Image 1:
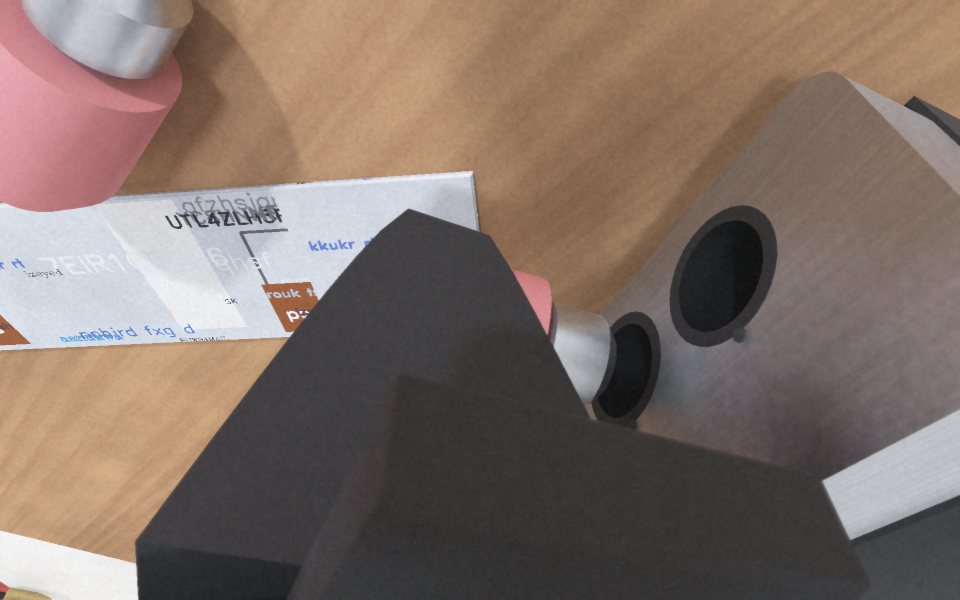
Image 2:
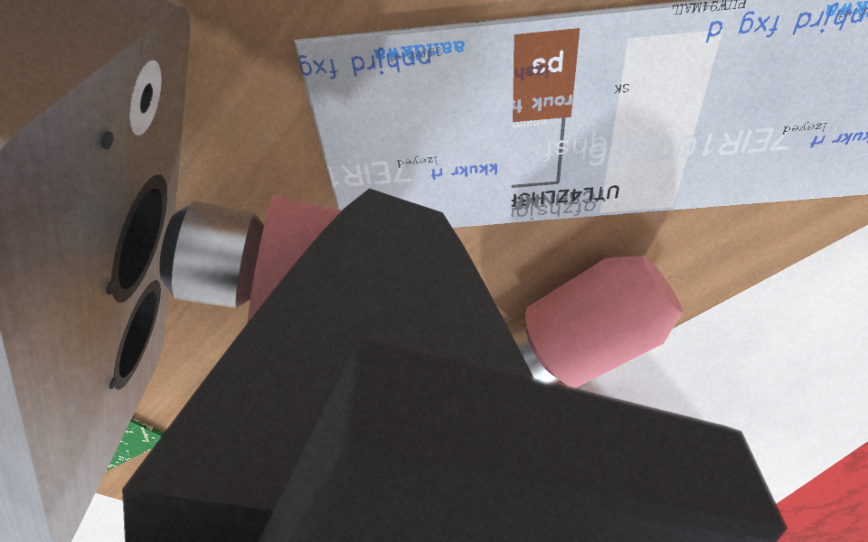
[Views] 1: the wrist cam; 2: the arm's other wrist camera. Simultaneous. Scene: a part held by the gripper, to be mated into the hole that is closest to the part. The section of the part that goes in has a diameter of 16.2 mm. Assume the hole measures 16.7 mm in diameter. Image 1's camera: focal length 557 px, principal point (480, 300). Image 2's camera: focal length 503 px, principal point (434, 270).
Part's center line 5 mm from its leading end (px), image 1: (573, 357)
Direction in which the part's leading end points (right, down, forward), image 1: [0.95, 0.27, 0.17]
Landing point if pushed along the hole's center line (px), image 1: (622, 370)
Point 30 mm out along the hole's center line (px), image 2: (327, 288)
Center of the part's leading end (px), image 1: (600, 364)
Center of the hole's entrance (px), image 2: (141, 238)
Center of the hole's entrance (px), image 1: (622, 370)
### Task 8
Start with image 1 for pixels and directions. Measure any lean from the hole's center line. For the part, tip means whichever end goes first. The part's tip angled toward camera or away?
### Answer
toward
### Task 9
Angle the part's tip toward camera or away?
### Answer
away
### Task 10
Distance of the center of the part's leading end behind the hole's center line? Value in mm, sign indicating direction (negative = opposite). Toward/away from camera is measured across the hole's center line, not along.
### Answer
-0.1
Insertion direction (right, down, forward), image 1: [0.92, 0.27, 0.27]
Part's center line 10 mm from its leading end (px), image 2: (236, 258)
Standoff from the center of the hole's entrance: 4.4 mm
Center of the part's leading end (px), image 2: (170, 247)
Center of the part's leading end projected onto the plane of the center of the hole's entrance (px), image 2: (141, 239)
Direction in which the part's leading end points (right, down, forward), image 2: [-0.95, -0.18, -0.26]
